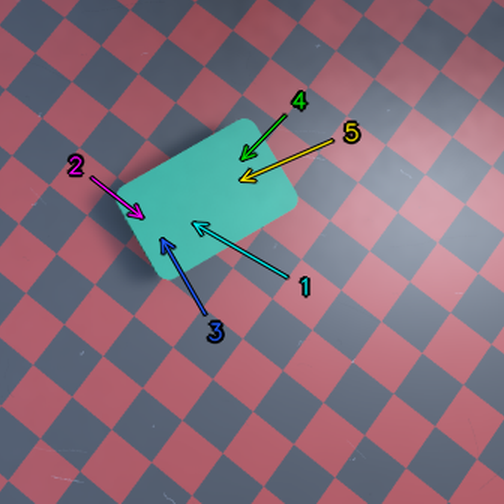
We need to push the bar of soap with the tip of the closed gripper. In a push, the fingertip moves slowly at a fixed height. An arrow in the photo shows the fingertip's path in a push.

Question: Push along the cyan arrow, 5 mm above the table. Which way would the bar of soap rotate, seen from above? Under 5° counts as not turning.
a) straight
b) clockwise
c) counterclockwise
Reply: b
